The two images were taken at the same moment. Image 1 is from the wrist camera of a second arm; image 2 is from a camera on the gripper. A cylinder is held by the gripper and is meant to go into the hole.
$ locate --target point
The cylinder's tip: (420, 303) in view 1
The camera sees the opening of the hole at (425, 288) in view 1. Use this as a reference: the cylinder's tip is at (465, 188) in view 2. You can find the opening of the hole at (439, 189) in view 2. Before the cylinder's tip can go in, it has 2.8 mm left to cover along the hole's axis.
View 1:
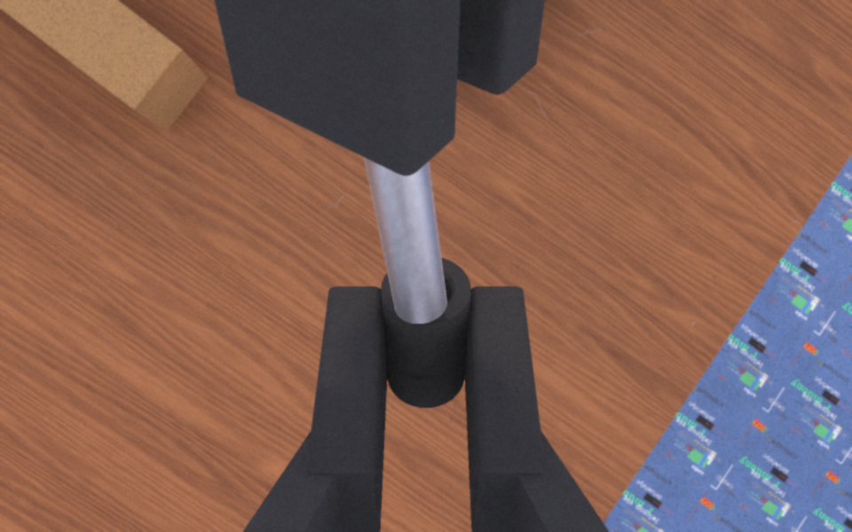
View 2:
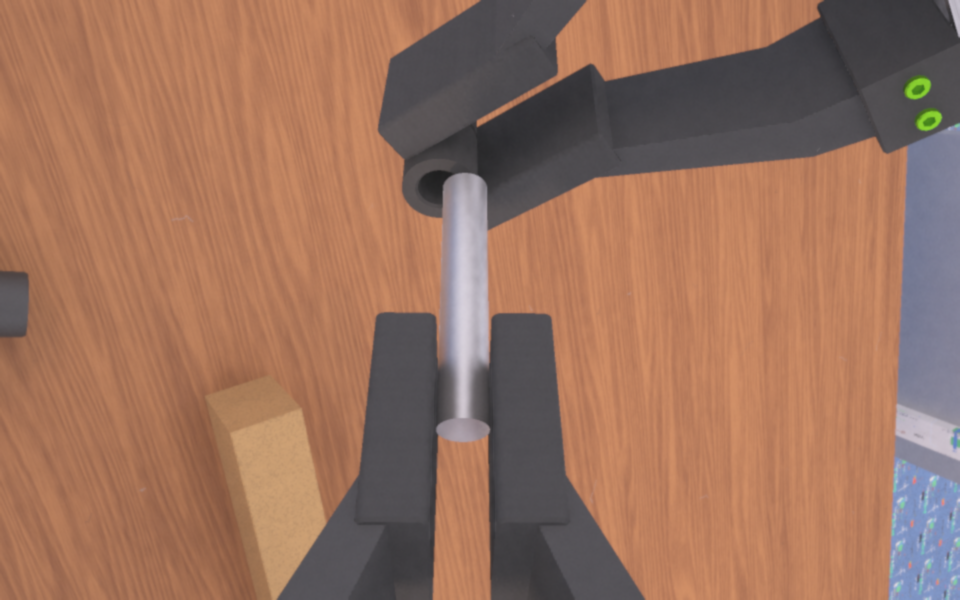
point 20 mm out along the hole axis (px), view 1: (425, 200)
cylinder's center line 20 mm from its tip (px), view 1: (404, 206)
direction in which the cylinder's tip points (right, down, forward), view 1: [0.11, 0.72, 0.69]
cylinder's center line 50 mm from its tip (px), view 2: (463, 422)
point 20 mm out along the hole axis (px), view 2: (436, 259)
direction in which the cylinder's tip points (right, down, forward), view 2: [0.00, -0.82, 0.58]
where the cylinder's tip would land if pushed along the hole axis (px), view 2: (465, 179)
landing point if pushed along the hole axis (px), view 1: (420, 314)

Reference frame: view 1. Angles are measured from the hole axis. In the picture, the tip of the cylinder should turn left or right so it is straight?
left

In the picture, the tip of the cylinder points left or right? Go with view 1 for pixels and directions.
right

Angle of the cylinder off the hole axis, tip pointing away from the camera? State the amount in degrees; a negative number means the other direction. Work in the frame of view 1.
-4.7

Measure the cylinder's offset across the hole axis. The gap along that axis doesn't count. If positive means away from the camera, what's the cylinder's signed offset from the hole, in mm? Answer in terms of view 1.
-5.6 mm

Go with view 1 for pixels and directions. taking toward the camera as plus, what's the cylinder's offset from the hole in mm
+5.6 mm

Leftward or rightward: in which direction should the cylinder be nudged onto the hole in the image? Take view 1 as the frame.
Rightward

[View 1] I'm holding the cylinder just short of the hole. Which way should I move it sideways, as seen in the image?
Right.
